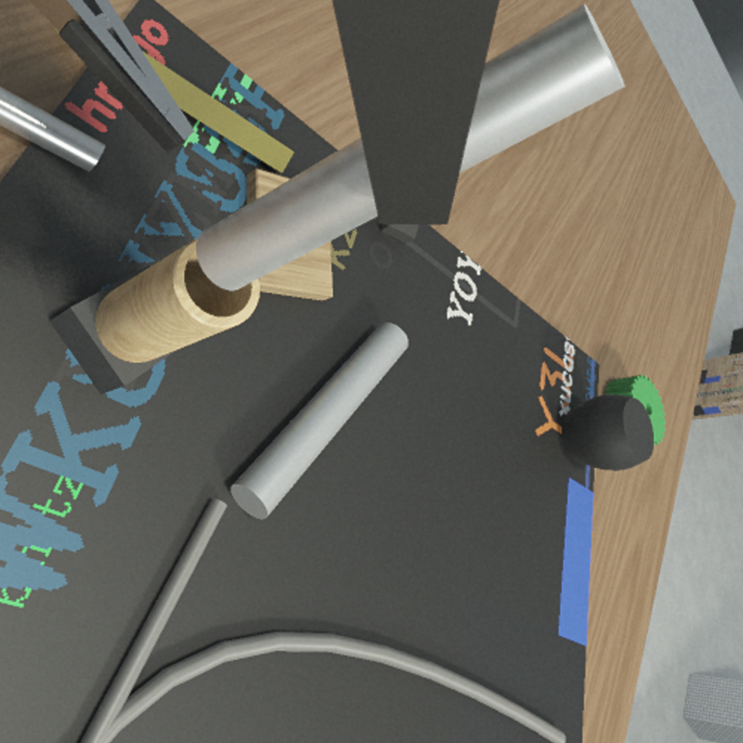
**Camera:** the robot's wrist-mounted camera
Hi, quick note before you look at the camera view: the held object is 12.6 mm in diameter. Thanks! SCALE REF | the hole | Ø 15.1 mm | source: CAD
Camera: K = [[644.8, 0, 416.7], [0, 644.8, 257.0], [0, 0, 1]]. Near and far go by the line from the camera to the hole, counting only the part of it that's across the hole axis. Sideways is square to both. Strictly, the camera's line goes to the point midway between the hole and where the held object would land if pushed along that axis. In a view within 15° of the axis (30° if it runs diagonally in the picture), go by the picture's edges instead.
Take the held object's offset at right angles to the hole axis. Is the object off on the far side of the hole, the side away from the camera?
No
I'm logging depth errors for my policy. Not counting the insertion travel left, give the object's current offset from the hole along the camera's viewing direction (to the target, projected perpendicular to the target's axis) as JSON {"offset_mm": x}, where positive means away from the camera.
{"offset_mm": -3.7}
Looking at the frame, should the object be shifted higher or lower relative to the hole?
Lower
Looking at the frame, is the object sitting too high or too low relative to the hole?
Too high
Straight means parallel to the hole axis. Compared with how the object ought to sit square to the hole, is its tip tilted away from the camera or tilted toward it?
Toward it
